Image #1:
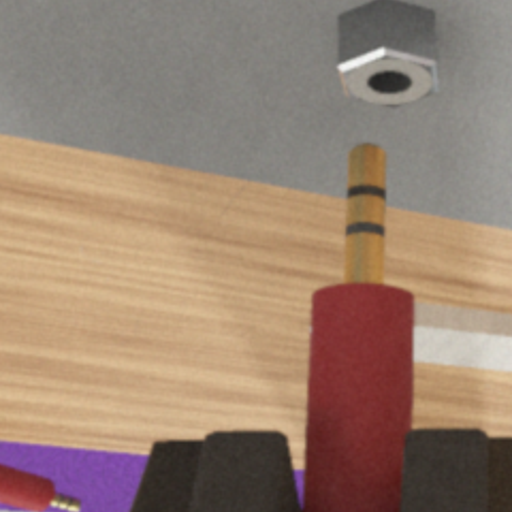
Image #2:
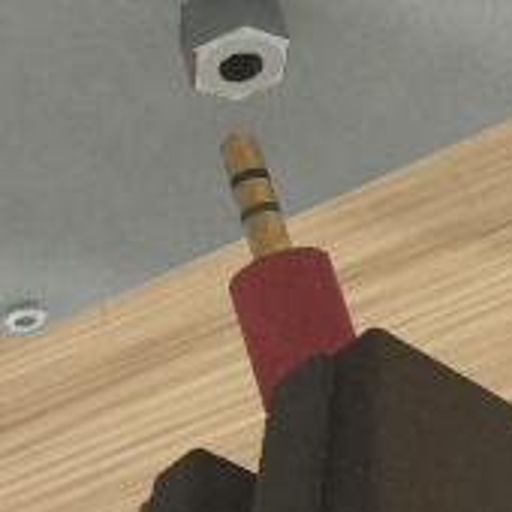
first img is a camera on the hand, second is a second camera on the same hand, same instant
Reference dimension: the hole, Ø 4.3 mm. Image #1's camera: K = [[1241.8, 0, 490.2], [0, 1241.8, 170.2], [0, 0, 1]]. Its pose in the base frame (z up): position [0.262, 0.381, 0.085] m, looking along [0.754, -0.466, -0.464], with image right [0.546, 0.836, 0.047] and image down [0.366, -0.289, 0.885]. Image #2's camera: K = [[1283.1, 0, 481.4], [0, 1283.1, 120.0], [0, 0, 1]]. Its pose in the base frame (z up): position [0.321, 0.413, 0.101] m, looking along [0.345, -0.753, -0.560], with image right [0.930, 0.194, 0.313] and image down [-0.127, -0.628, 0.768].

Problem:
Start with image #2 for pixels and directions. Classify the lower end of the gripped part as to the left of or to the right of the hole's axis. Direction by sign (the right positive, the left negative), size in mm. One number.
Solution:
-2
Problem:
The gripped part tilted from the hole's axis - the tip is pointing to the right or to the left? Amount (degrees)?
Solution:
left, 2°
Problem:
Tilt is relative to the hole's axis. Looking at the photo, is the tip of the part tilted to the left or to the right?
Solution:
To the left.
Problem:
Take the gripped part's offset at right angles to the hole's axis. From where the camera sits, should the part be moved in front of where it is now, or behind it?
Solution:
in front
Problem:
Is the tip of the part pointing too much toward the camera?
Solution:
Yes
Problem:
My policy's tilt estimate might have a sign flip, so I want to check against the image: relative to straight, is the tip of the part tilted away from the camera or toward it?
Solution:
The tip is tilted toward the camera.
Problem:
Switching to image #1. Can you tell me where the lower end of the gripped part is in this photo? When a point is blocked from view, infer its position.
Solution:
(367,148)
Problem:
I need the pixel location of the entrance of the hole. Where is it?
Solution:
(389,82)
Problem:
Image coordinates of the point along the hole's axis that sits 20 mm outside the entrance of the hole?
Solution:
(391,278)
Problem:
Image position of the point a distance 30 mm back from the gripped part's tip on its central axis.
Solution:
(357,486)
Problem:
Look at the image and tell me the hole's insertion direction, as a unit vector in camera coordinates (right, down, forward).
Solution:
[-0.05, -0.88, 0.46]
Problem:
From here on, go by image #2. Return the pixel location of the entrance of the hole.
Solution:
(241,67)
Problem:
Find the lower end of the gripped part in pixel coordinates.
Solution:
(236,140)
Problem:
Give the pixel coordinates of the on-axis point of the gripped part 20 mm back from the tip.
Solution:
(300,337)
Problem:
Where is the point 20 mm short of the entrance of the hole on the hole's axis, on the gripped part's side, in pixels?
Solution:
(290,242)
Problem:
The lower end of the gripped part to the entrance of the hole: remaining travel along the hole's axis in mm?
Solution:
8 mm
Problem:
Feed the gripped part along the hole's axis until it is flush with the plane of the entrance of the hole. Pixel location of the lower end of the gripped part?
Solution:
(220,77)
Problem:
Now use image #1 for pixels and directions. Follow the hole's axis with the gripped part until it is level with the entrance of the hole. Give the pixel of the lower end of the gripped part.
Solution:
(367,77)
